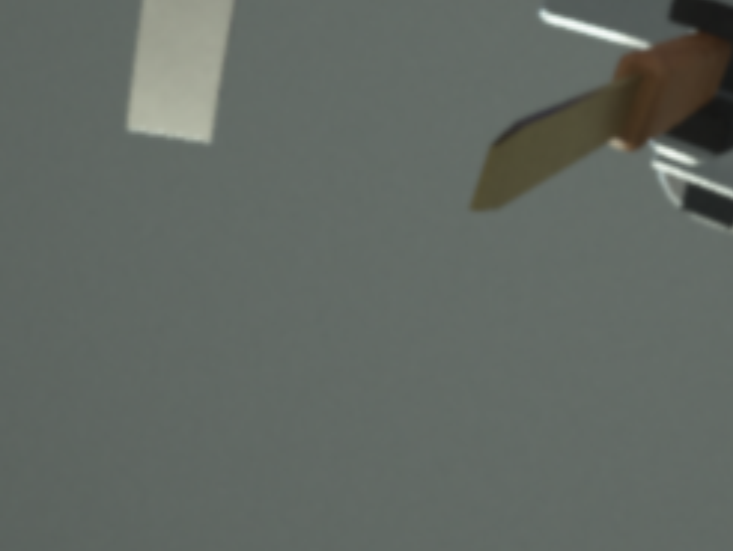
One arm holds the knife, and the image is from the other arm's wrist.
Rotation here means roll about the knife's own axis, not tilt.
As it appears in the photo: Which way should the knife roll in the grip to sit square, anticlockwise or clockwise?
Anticlockwise
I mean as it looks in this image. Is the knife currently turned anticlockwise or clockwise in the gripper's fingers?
Clockwise
